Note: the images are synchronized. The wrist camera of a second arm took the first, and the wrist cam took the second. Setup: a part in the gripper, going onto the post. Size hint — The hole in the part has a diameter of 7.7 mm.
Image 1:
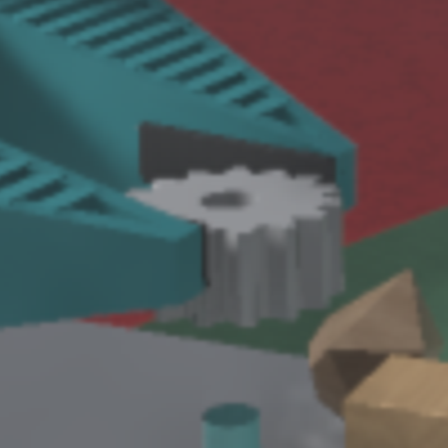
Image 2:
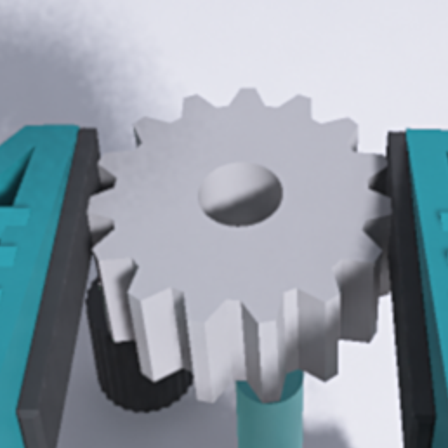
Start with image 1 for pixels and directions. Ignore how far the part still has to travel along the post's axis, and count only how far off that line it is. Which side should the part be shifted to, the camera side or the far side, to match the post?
The camera side, 1.9 mm.

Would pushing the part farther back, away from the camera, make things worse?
Yes

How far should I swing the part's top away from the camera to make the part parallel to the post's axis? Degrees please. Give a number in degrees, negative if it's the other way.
-2

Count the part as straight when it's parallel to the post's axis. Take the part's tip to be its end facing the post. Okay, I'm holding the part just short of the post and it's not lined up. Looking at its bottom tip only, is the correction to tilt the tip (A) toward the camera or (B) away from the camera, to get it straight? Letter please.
B

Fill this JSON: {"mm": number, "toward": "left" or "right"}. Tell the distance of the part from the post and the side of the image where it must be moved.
{"mm": 1.2, "toward": "left"}
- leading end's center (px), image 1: (234, 289)
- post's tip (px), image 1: (231, 414)
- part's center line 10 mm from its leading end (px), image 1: (230, 213)
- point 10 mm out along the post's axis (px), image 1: (227, 343)
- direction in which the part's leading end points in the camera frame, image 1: [0.04, 0.92, 0.38]
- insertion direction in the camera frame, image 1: [0.04, 0.91, 0.41]
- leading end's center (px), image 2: (246, 275)
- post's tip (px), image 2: (269, 373)
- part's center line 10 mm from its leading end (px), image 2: (241, 206)
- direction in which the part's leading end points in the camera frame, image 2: [0.02, 0.76, 0.64]
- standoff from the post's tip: 16.5 mm
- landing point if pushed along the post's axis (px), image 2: (248, 374)
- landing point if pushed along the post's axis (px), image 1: (239, 408)

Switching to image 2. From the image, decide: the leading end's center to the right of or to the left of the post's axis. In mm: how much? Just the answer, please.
2.2 mm left

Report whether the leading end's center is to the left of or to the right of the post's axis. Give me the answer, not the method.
left

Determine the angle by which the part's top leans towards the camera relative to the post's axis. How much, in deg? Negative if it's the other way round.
1
